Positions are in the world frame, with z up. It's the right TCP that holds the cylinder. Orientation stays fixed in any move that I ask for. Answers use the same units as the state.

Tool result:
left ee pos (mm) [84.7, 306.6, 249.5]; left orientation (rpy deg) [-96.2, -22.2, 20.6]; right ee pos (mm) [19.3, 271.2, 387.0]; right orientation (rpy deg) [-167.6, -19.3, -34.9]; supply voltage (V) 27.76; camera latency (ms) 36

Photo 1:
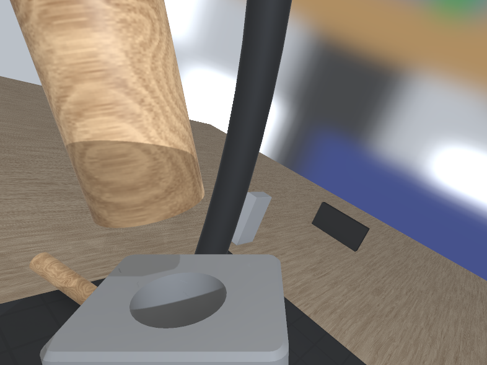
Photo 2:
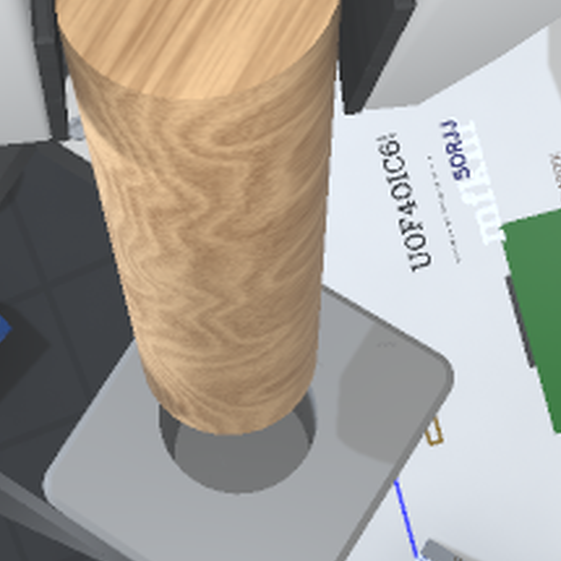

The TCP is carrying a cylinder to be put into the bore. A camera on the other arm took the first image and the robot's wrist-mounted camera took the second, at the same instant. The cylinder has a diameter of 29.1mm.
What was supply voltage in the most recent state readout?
27.76 V

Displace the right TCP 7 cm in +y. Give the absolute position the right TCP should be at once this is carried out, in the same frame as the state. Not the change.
[19.3, 341.2, 387.0]
